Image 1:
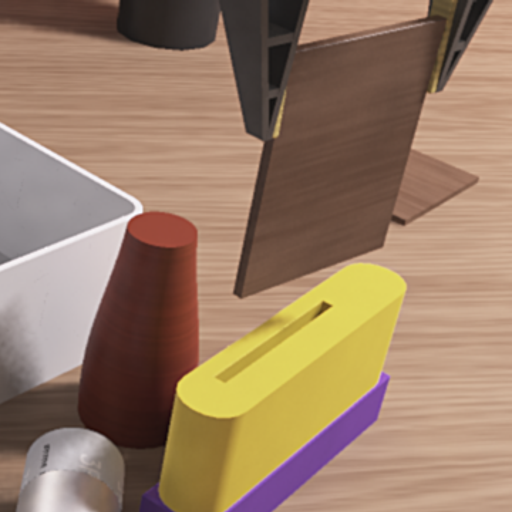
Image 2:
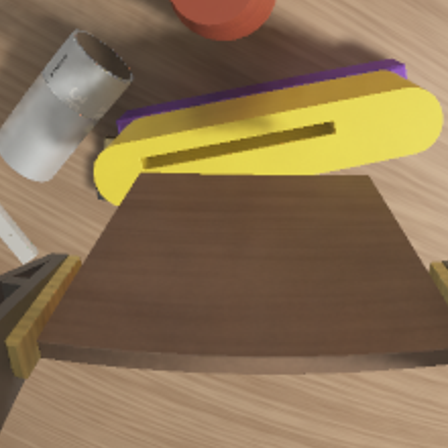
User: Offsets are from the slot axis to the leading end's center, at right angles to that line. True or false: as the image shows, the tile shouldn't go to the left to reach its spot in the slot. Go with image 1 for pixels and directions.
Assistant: False
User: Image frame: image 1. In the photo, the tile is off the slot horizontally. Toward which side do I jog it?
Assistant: The left side
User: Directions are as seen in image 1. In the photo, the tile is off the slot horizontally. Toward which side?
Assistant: The right side
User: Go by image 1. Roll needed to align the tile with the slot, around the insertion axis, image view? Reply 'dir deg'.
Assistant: ccw 12
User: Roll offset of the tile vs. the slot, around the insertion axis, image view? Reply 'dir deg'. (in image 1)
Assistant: cw 12
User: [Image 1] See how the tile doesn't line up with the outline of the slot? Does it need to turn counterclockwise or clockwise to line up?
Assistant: counterclockwise
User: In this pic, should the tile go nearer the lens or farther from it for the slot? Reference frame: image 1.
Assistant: Nearer
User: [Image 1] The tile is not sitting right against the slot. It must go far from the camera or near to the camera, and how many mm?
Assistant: Near to the camera, by 3 mm.
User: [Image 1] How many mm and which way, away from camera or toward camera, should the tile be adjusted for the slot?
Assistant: 3 mm toward the camera.
